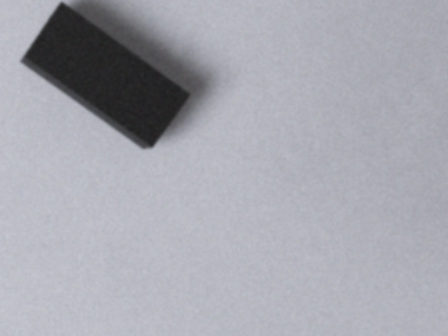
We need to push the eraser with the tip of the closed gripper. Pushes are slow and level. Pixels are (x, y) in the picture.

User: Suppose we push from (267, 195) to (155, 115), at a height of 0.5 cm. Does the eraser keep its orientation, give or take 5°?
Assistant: Yes
